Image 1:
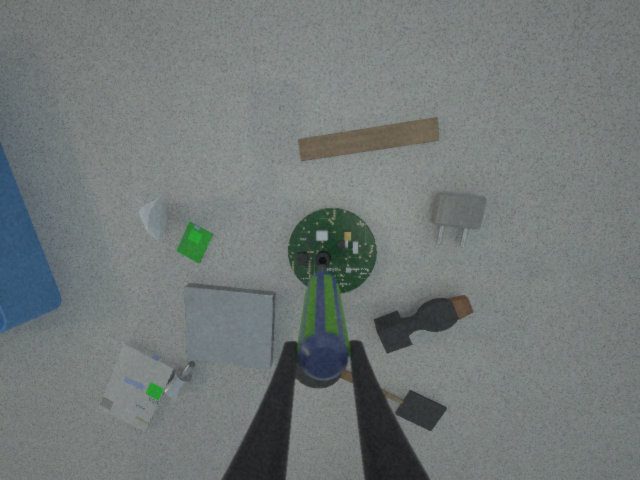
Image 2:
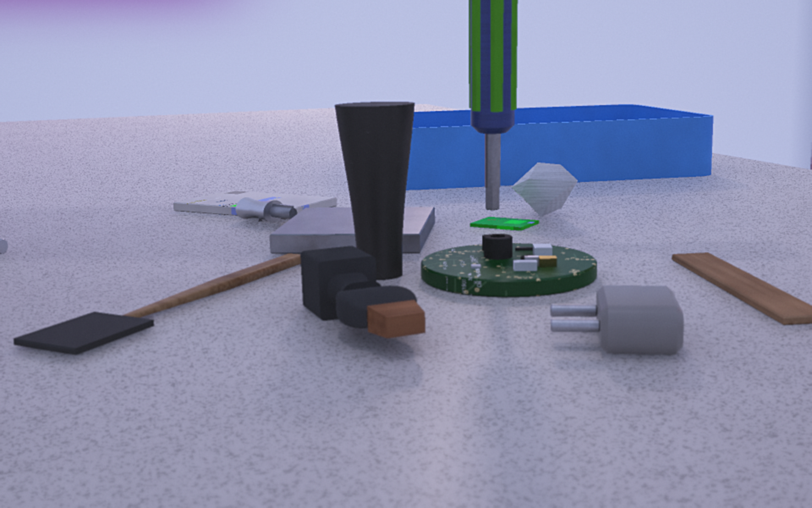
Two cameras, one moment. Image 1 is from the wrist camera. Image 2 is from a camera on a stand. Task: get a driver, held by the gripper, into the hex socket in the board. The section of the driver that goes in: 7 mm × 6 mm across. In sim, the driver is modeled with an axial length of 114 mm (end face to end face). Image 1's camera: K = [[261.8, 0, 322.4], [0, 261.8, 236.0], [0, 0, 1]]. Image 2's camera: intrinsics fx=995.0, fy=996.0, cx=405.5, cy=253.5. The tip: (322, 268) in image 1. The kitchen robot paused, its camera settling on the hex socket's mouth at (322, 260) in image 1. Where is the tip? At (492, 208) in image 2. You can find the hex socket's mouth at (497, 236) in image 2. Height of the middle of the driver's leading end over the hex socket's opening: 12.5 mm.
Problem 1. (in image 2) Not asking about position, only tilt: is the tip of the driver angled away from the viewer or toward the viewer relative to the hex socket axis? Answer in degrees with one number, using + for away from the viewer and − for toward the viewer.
5
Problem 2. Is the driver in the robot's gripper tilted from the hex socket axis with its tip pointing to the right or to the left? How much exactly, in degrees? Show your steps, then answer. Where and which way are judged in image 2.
Tip at (492, 208)
50 mm back along its center line: (492, 95)
If it were straight, that would be at (491, 94)
The difference has a component of 1.3 px to the right
At about 2.33 px/mm, that's 1.3 / 2.33 = 0.6 mm
Its tail end leans asin(0.6 / 50) = 1° that way, so its tip points to the left
Answer: Left, 1 degree
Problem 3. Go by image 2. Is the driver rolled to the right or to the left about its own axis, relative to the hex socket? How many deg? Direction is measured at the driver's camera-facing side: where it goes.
Can't tell exactly from this view: probably between 10 degrees left and 18 degrees right. A closer look or another angle would help.
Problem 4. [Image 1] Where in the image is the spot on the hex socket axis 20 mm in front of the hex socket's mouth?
(320, 268)
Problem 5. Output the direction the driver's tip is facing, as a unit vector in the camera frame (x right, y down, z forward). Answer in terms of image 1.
[-0.01, -0.19, 0.98]
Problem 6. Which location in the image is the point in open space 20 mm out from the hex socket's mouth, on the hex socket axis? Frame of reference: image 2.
(497, 191)
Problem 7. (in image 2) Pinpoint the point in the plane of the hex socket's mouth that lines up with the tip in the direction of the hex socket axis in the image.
(492, 236)
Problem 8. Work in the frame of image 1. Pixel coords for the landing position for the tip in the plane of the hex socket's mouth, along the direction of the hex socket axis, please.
(323, 263)
